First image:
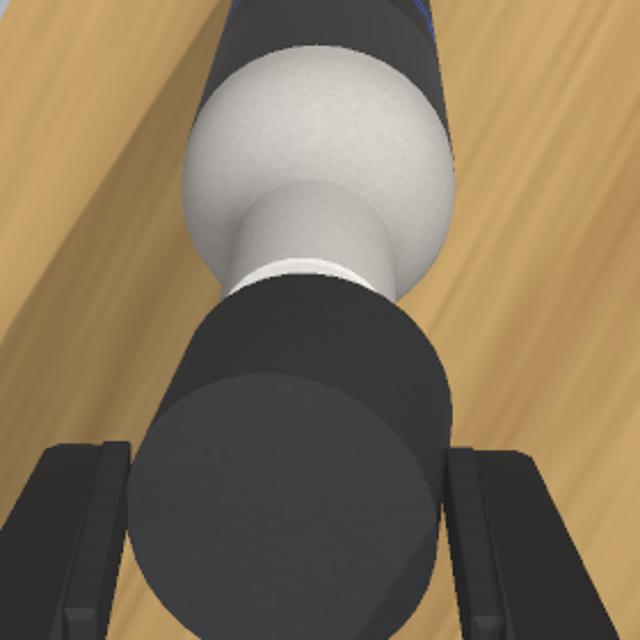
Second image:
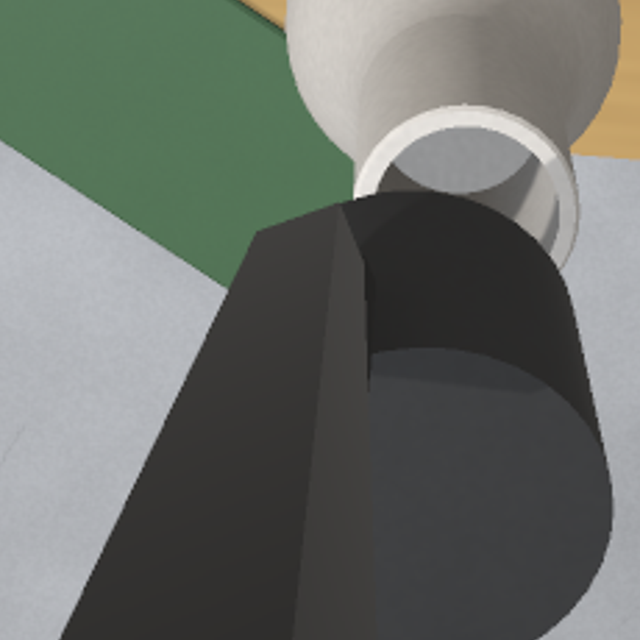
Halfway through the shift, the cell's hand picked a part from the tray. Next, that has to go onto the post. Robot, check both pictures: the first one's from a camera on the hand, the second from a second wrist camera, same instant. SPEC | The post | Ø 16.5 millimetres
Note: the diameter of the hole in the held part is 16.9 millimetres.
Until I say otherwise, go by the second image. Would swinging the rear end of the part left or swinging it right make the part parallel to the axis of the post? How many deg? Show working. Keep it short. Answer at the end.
Leading end at (407, 338)
10 mm back along its center line: (415, 438)
If it were straight, that would be at (407, 422)
The difference has a component of 6.9 px right
At about 17.02 px/mm, that's 6.9 / 17.02 = 0.4 mm
Its rear end leans asin(0.4 / 10) = 2° that way, so its leading end points left
Final answer: 2° left

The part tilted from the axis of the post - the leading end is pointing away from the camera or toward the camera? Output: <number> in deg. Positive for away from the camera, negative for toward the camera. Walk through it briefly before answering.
If it were straight, the part would be seen about 28° from end-on
It's seen about 34° from end-on
Its rear end leans 34 - 28 = 6° away from the camera, so its leading end points toward the camera
Final answer: -6
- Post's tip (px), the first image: (304, 348)
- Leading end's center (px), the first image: (314, 402)
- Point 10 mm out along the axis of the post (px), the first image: (300, 403)
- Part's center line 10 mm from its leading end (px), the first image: (294, 470)
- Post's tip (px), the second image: (466, 214)
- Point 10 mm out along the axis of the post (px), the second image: (470, 279)
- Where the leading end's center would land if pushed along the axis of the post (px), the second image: (406, 216)
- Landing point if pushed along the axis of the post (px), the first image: (320, 304)
